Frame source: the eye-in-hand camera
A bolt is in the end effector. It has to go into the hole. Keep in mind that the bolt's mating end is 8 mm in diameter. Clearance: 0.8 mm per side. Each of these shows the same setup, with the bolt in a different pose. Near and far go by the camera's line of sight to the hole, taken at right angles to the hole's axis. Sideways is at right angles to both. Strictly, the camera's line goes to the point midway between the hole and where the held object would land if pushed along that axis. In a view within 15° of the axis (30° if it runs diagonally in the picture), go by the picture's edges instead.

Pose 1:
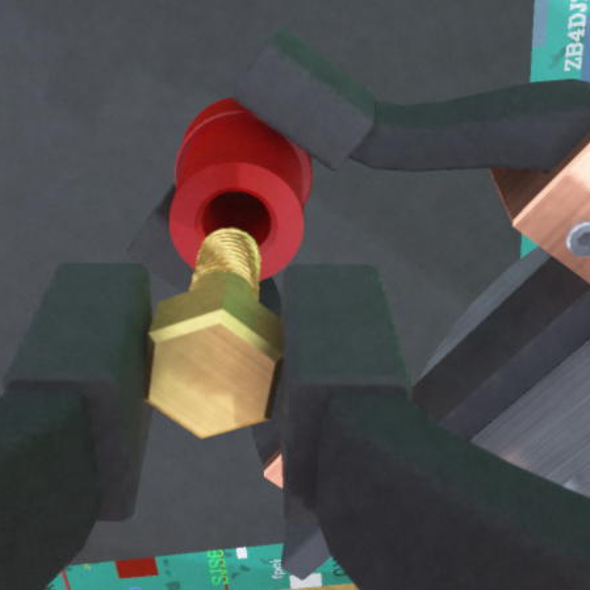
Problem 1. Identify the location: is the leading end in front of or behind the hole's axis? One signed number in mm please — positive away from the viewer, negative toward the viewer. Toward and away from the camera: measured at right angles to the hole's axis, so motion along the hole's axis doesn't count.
-0.1

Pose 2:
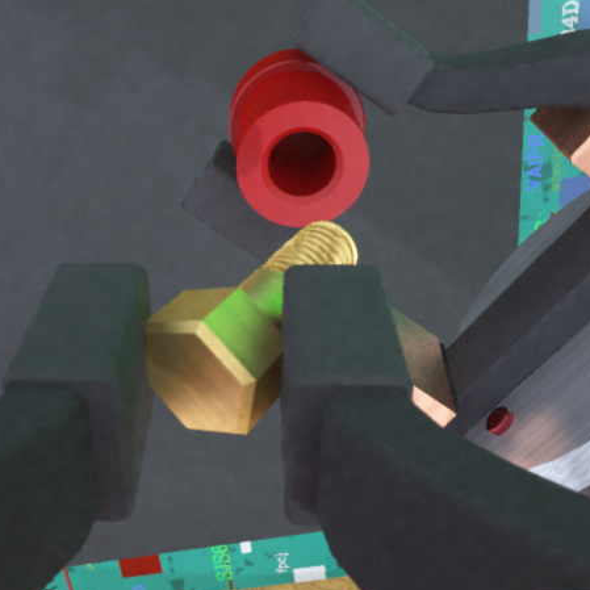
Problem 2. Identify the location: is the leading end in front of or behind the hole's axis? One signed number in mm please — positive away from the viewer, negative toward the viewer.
4.0

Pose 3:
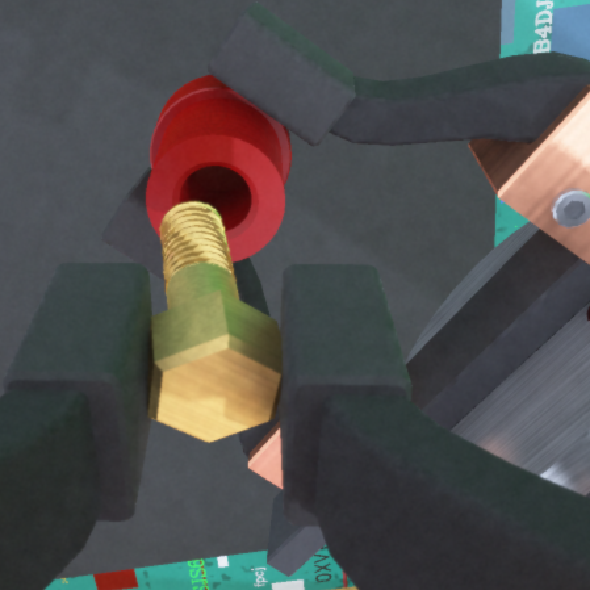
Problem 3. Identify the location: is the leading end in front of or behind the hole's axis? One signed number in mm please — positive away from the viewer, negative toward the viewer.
0.4

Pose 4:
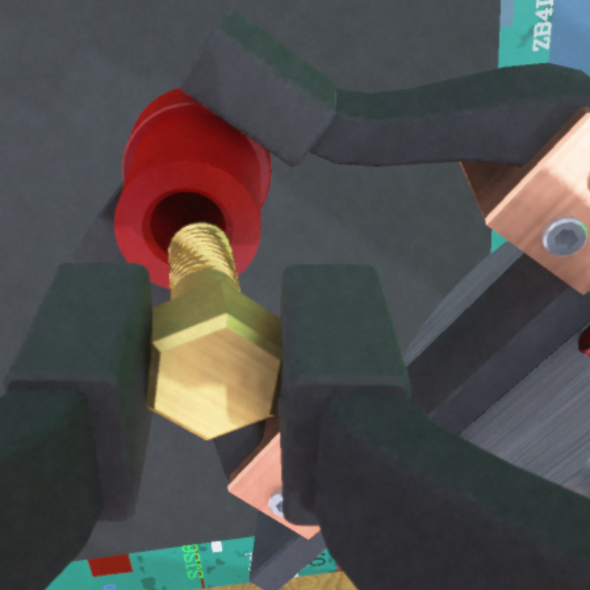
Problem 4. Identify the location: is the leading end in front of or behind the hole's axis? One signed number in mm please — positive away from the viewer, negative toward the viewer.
2.3

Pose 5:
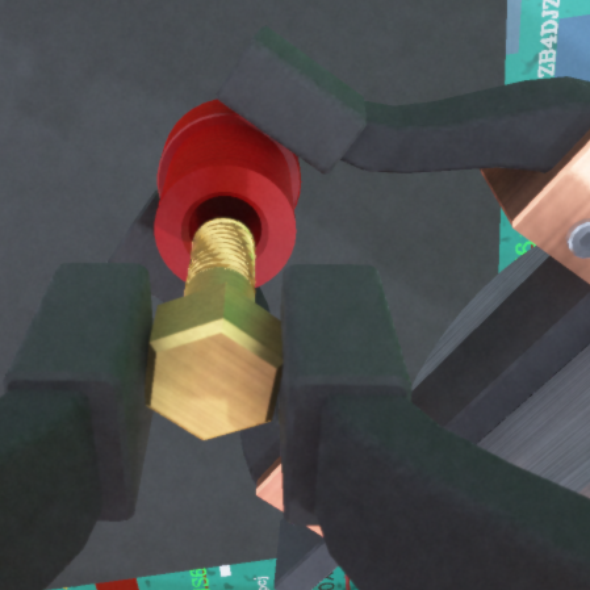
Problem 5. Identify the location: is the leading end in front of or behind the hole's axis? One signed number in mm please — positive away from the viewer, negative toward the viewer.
0.0

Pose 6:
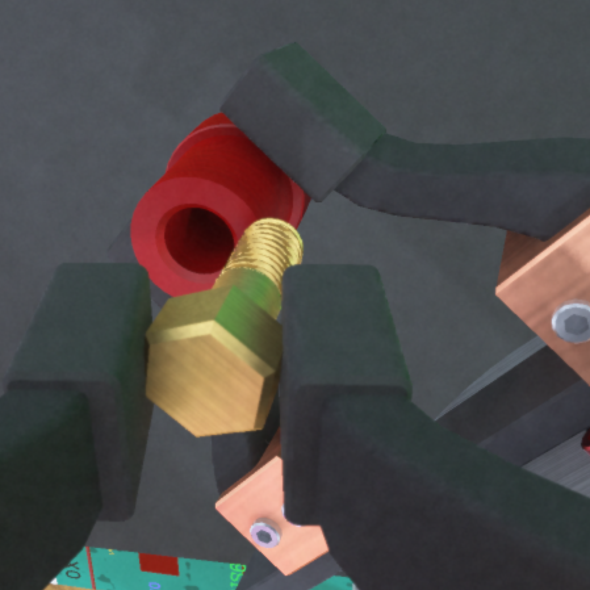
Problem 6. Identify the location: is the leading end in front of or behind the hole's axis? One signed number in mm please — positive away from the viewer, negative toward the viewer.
-6.0

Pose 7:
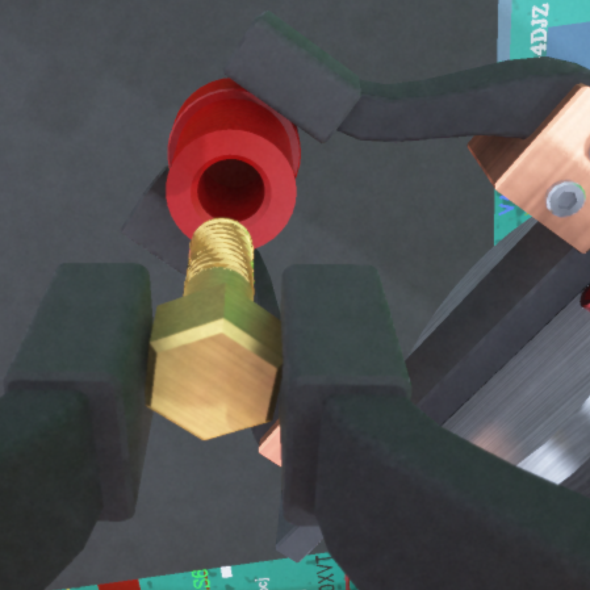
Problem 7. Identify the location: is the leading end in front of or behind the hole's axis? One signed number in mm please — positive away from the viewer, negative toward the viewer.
1.4

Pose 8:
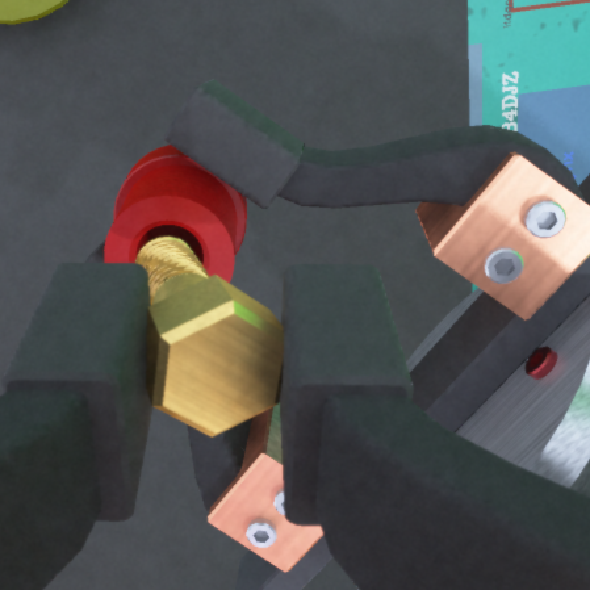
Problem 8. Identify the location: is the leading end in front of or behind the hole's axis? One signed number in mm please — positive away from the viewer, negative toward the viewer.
-3.2
